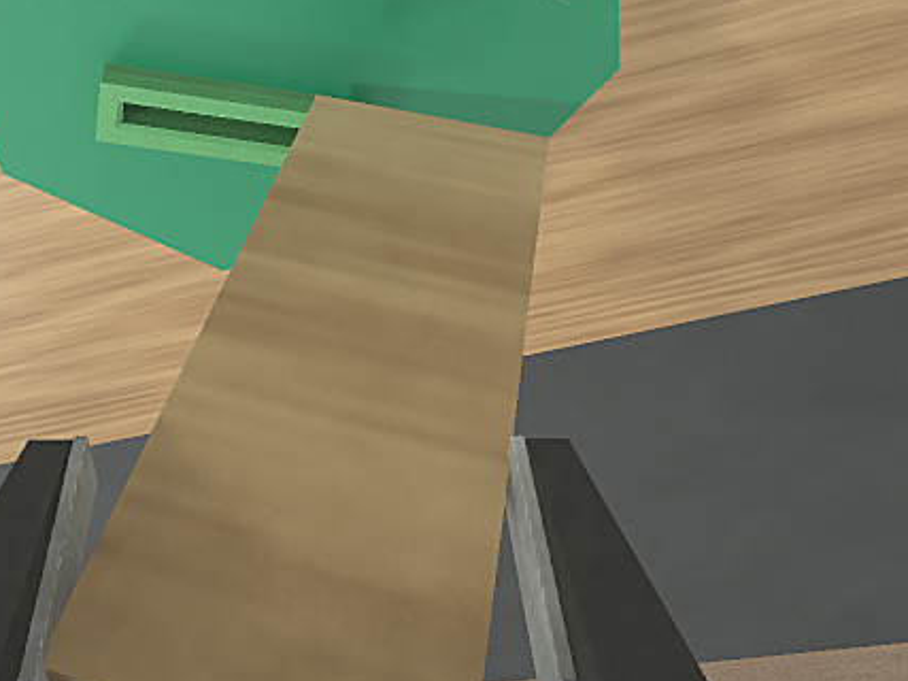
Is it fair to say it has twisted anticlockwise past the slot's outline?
Yes
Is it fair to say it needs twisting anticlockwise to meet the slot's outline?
No
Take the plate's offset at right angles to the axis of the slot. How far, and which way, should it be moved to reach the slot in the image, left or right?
28 mm left
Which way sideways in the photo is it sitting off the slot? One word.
right
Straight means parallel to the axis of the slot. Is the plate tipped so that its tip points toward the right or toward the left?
Its tip points toward the right.
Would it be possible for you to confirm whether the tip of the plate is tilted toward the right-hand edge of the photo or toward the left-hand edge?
It is tilted toward the right-hand edge.
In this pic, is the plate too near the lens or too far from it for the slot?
Too near
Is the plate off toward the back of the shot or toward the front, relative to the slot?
Toward the front
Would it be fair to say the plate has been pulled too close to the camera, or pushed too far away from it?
pulled
